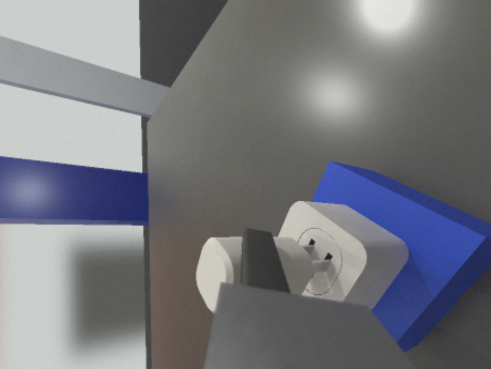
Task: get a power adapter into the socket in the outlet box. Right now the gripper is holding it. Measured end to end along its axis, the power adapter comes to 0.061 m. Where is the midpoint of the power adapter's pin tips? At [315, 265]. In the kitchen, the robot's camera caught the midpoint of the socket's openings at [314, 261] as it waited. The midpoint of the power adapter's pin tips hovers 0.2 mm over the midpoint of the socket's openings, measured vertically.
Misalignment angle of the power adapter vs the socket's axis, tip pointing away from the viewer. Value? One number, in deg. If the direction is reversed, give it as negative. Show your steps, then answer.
Tip at [315, 265]
50 mm back along its center line: [232, 273]
If it were straight, that would be at [233, 274]
The difference has a component of 0.3 px away from the viewer
At about 1.24 px/mm, that's 0.3 / 1.24 = 0.2 mm
Its tail end leans asin(0.2 / 50) = 0° that way
Answer: 0

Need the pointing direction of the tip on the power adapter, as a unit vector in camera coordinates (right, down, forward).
[0.83, -0.01, 0.55]

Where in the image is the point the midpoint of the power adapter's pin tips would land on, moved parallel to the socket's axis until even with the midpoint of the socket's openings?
[315, 265]
